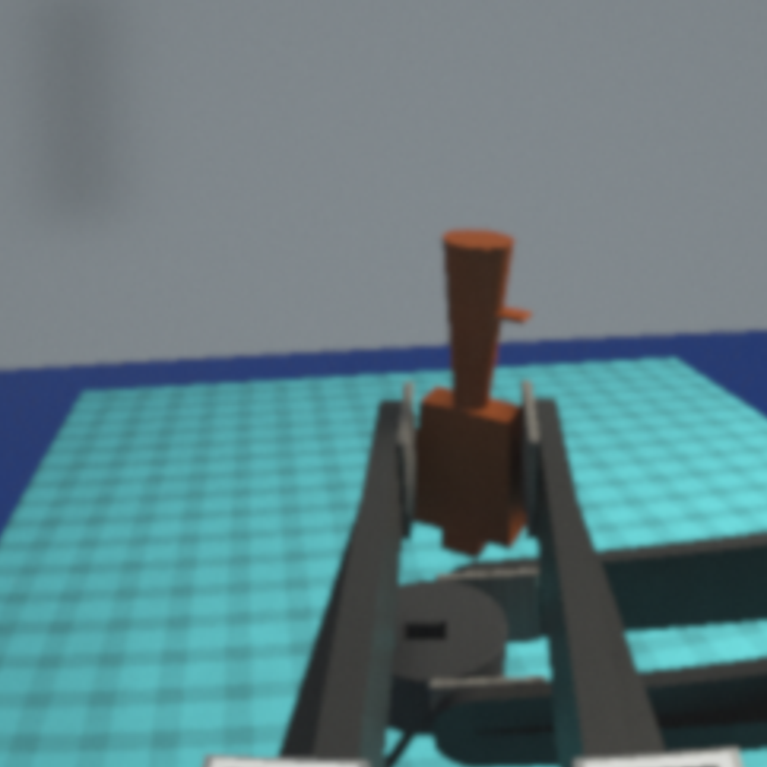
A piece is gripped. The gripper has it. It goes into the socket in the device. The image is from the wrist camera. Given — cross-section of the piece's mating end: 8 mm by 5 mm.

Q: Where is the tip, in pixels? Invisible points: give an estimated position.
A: (464,548)

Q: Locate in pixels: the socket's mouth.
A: (424,631)

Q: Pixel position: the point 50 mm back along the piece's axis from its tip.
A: (475,304)

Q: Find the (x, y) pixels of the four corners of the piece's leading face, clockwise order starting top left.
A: (451,536), (488,547), (478,561), (440,549)

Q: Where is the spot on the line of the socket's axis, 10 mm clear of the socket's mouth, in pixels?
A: (422,592)

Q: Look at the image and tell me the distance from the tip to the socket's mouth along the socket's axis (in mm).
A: 14.0 mm

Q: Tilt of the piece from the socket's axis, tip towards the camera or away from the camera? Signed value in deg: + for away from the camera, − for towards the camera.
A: -0.2

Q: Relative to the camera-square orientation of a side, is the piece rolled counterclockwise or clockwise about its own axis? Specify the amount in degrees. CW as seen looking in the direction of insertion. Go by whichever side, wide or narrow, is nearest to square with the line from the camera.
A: Unclear from this view: somewhere between 35.0° clockwise and 7.0° clockwise. A closer look or another angle would help.

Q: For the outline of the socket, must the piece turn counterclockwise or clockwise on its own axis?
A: counterclockwise

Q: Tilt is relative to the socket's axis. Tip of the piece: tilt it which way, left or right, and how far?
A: 2.8° to the right

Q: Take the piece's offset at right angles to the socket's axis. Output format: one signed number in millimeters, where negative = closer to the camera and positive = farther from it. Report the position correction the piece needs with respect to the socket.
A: -8.0

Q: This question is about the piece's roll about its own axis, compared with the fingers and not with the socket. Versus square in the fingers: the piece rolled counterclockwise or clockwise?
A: clockwise
